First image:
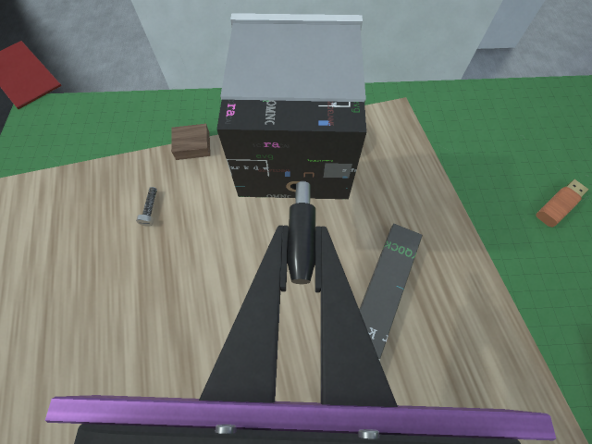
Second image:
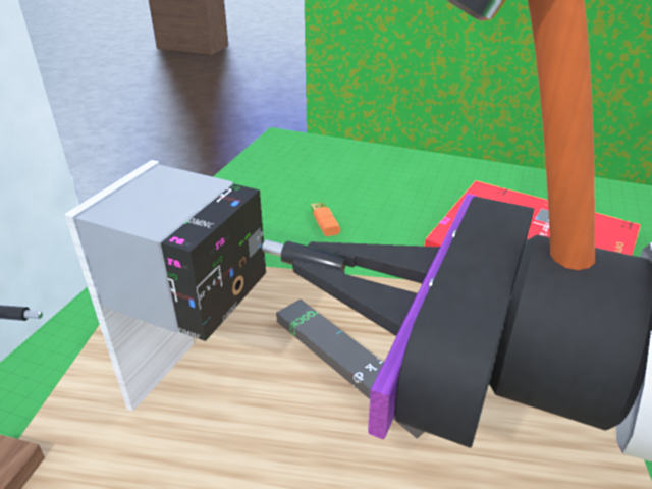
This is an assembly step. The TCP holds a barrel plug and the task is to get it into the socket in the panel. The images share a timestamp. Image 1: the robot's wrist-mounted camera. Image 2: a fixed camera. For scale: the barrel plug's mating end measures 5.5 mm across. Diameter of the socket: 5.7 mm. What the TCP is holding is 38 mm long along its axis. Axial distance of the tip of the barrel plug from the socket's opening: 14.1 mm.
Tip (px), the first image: [303, 183]
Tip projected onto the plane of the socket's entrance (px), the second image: [236, 238]
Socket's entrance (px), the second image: [238, 285]

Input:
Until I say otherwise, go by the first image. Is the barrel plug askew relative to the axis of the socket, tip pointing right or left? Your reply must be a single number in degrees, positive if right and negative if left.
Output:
0
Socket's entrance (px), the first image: [296, 186]
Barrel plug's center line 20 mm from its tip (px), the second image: [304, 256]

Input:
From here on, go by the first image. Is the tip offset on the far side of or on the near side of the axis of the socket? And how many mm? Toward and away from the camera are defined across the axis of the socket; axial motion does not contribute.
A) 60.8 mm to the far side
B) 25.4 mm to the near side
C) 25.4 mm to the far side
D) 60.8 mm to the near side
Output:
B

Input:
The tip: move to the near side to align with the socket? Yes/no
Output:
No
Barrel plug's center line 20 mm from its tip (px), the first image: [302, 231]
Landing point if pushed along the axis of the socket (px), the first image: [303, 153]
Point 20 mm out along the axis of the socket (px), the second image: [275, 296]
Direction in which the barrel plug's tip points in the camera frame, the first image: [0.03, -0.90, 0.43]
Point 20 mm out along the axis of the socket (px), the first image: [294, 225]

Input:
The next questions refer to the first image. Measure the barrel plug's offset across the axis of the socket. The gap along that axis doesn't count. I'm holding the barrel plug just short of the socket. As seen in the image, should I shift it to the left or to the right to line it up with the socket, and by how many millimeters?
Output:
To the left, 2.9 mm
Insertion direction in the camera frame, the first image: [0.03, -0.90, 0.43]
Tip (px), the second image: [263, 245]
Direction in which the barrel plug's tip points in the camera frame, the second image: [-0.91, -0.24, 0.34]

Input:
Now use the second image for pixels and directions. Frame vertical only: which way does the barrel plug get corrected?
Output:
Toward the bottom

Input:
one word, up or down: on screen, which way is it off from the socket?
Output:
up
